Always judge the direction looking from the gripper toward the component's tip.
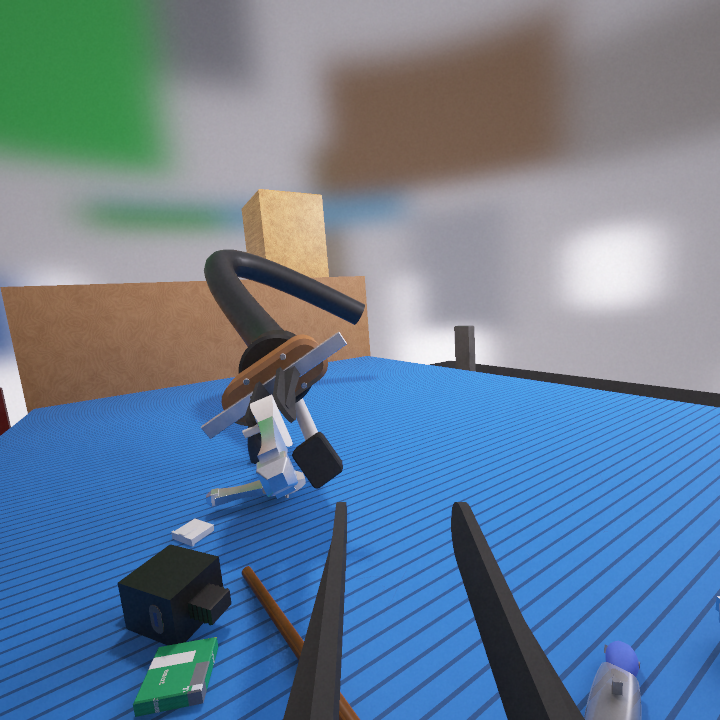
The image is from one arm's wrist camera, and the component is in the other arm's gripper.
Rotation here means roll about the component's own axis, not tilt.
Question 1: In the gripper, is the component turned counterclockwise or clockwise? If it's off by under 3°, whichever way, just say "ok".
counterclockwise
